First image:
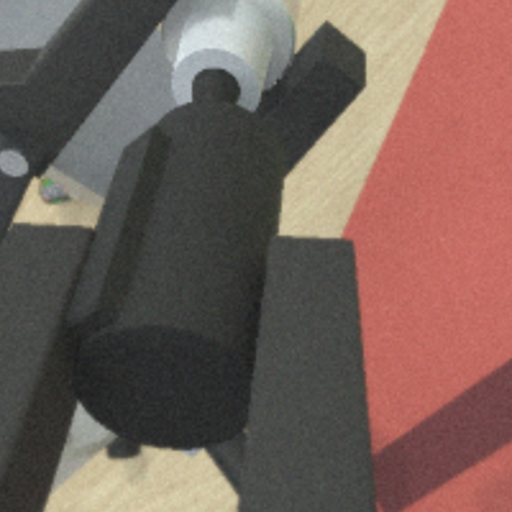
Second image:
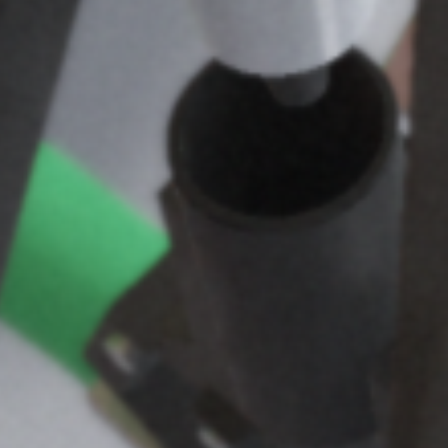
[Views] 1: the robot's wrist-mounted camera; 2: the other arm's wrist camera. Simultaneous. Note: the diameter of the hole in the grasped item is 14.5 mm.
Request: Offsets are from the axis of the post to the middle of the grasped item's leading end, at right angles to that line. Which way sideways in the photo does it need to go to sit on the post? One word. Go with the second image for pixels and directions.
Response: right

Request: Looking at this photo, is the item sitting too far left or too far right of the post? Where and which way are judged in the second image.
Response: It's sitting too far left.

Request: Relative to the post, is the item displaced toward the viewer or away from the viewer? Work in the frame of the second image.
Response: Away from the viewer

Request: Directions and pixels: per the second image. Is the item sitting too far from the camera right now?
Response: Yes
